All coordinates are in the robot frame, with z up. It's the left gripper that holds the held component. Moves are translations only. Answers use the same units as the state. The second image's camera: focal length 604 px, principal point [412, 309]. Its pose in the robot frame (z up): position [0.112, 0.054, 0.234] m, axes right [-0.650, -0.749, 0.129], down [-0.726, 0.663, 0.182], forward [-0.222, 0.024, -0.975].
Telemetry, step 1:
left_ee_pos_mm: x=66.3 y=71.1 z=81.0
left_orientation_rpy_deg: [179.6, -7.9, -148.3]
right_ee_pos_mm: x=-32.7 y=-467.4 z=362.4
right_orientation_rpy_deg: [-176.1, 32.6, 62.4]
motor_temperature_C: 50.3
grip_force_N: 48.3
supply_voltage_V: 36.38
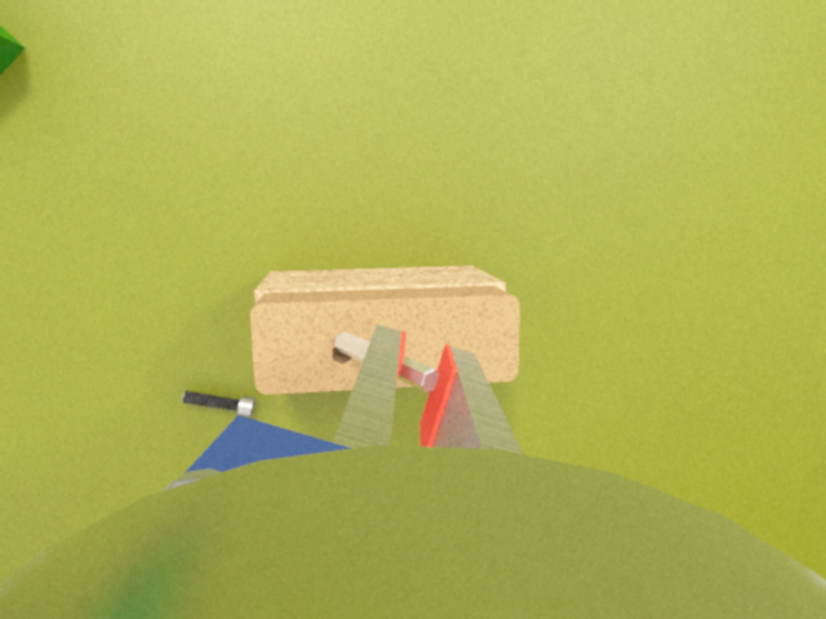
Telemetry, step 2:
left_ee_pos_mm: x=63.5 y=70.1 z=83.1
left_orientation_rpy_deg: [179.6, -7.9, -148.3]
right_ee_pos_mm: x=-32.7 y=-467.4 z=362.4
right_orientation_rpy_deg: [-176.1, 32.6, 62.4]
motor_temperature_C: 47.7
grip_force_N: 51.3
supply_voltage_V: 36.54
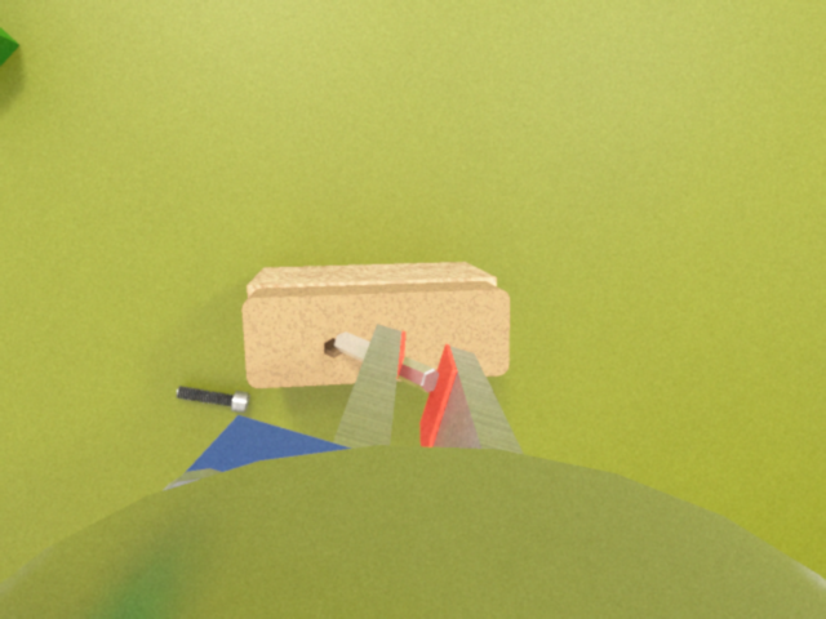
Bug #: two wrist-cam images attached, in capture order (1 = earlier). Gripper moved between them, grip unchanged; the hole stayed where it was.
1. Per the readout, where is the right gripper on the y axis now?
-467.4
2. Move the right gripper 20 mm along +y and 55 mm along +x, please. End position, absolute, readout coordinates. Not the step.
x=22.3 y=-447.4 z=362.4
